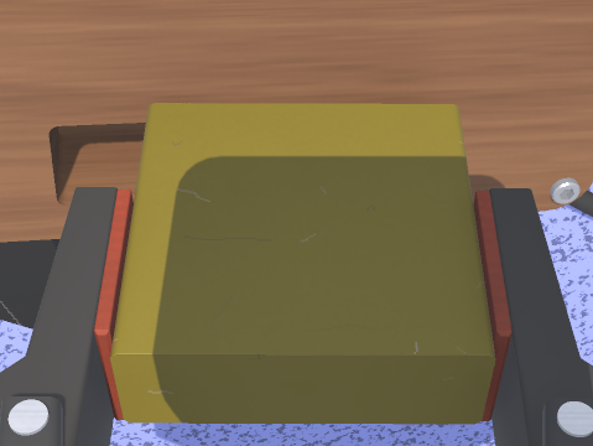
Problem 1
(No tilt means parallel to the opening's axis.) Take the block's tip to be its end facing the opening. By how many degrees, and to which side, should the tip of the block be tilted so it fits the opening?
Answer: 9° to the left
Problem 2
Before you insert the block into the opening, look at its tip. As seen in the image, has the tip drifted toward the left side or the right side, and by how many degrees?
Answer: The right side, 9 degrees
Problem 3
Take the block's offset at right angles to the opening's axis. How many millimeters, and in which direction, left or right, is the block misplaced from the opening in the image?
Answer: 16.4 mm, right
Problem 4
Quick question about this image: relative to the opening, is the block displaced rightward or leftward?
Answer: It's displaced rightward.
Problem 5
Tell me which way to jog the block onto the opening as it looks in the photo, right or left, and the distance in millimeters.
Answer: Left, 16.4 millimeters
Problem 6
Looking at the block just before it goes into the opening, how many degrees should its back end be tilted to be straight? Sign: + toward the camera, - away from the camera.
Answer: +3°
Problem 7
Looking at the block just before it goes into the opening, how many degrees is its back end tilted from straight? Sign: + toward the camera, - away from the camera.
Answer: -3°
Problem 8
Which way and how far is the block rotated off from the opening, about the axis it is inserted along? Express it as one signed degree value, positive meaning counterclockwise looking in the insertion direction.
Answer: +4°
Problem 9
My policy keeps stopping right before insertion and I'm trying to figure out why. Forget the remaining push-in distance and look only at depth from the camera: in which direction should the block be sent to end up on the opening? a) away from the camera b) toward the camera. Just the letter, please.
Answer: a
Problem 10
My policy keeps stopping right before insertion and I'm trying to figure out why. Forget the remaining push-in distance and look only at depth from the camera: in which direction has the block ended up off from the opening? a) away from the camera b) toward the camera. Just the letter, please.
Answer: b
